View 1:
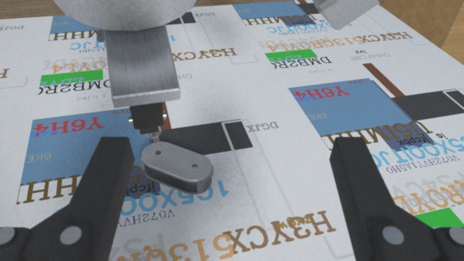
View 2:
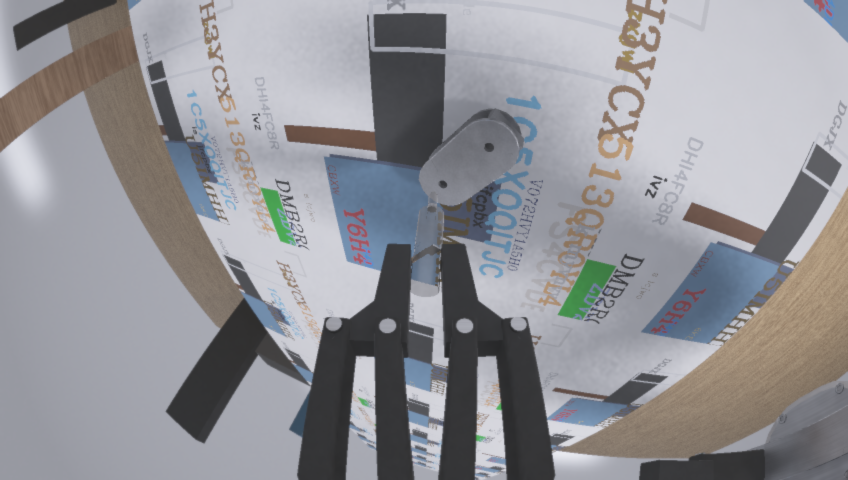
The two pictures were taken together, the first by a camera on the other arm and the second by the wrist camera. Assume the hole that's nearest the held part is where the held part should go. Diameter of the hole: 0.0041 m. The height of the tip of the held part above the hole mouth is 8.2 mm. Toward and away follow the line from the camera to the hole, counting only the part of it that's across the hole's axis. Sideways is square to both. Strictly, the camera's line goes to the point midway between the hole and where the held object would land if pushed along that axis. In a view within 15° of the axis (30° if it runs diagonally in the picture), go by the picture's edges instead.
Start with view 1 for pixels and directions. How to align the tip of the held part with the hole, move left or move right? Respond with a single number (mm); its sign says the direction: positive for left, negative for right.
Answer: 0.3
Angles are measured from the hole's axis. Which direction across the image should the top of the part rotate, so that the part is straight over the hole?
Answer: Right
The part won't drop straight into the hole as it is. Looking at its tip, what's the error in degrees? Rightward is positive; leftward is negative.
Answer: +8°
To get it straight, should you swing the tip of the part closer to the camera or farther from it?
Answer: closer
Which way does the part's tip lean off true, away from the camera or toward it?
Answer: Away
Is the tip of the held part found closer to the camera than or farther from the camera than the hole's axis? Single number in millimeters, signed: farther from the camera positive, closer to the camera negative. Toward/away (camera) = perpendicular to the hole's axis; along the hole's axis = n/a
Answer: 1.8
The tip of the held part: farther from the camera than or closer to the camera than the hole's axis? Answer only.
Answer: farther
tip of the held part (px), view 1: (157, 142)
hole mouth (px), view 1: (158, 152)
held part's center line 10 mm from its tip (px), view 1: (154, 134)
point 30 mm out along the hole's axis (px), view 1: (154, 119)
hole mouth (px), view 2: (442, 184)
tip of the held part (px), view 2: (433, 192)
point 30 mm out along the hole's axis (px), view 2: (420, 226)
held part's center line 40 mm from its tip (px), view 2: (425, 273)
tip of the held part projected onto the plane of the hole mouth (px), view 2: (439, 182)
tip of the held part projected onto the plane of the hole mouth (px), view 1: (158, 150)
